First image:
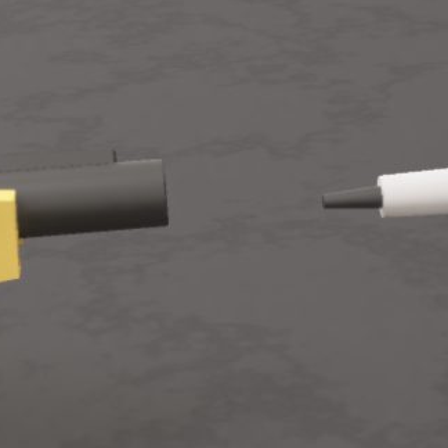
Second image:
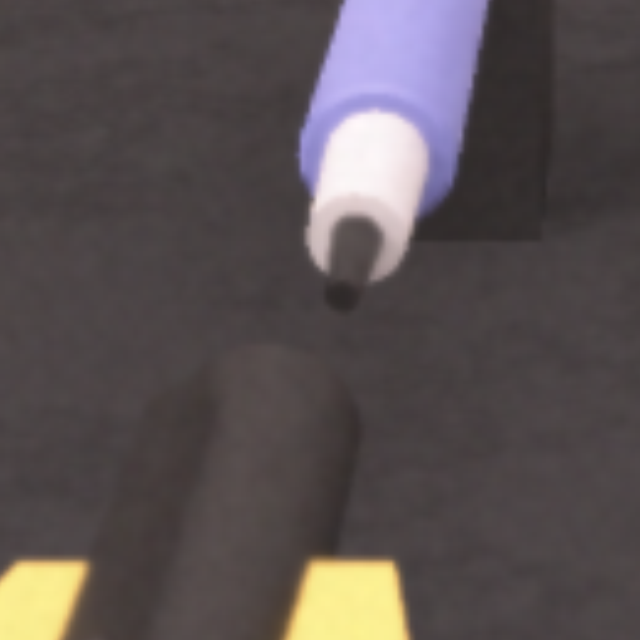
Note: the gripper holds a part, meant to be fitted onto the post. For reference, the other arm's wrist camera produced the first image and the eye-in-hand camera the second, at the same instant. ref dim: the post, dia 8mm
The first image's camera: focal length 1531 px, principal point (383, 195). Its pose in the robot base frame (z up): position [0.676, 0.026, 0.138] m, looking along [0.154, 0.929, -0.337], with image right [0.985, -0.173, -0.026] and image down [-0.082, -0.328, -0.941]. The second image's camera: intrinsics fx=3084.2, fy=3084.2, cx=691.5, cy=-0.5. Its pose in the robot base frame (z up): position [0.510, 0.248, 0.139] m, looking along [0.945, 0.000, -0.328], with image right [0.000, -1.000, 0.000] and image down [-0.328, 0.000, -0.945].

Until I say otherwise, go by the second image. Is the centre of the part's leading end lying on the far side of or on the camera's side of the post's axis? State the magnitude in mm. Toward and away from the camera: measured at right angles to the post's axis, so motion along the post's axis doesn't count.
Camera's side, 3 mm

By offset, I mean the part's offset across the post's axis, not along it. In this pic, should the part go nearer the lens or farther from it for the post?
Farther

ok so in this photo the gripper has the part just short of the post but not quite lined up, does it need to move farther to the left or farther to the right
farther to the right

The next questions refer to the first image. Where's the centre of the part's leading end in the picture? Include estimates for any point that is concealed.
(166, 192)

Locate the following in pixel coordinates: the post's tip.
(323, 201)

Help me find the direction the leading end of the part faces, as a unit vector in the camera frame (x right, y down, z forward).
[0.98, -0.08, 0.15]

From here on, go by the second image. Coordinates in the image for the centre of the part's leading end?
(268, 426)

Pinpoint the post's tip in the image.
(342, 296)

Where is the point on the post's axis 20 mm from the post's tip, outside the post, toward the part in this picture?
(308, 428)

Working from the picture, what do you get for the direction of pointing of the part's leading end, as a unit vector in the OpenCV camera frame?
[0.00, -0.33, 0.94]

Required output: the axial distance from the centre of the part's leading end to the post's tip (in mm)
27 mm

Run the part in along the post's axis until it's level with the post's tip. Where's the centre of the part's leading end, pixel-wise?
(318, 250)

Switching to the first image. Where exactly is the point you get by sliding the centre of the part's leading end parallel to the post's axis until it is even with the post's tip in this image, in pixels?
(321, 179)

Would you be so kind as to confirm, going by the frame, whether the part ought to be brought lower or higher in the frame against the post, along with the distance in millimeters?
Lower, 4 mm
